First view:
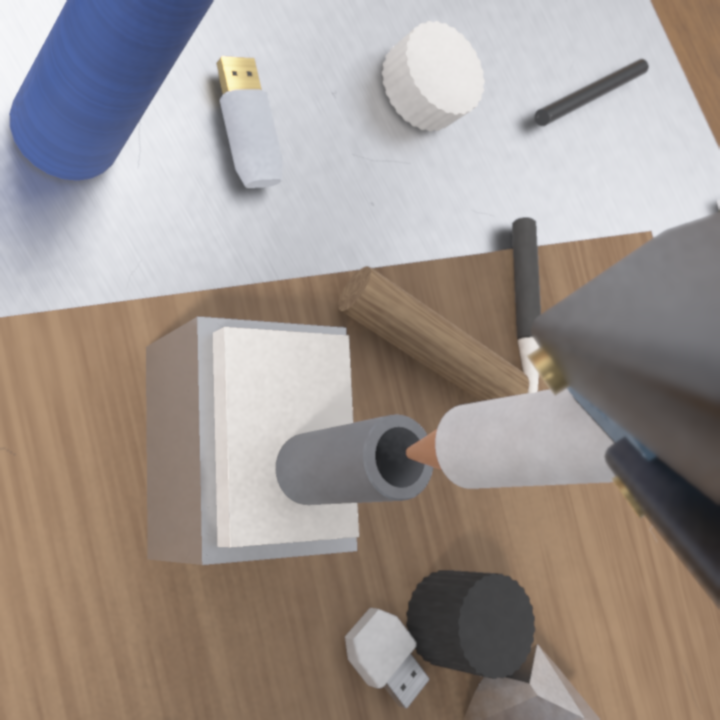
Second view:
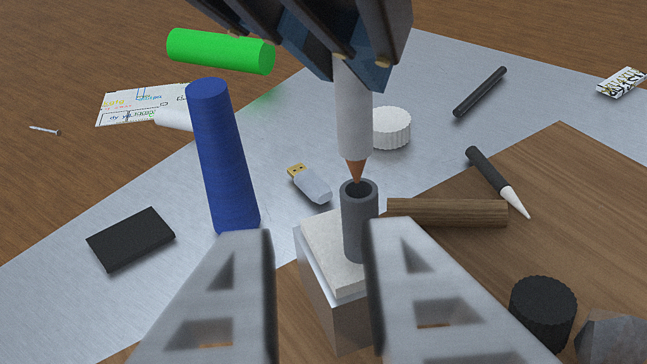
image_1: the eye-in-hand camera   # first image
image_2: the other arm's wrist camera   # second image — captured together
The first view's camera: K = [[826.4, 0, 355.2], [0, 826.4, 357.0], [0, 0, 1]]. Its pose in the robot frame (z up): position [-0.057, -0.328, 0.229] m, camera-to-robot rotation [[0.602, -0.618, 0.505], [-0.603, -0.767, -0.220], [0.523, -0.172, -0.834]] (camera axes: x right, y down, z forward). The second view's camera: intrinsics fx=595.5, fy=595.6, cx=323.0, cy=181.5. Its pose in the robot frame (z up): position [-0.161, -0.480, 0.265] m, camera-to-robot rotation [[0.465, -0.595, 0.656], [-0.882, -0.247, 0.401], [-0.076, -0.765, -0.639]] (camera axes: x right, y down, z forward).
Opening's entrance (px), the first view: (400, 457)
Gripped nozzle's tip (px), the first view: (410, 452)
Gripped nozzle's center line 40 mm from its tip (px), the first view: (556, 436)
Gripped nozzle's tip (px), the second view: (356, 181)
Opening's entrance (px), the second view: (358, 189)
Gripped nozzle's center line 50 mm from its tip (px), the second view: (353, 85)
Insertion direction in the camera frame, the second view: [0.08, 0.77, 0.64]
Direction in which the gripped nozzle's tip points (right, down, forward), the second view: [0.07, 0.76, 0.65]
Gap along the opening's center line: 4.4 mm
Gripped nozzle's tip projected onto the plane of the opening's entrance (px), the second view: (357, 189)
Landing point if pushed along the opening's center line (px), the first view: (398, 454)
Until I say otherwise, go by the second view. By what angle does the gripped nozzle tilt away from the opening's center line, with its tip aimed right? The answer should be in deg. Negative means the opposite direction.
-0.6
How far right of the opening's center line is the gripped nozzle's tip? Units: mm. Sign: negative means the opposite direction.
-0.6
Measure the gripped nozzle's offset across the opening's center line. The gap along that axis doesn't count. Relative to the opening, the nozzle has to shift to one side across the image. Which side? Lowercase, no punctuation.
right
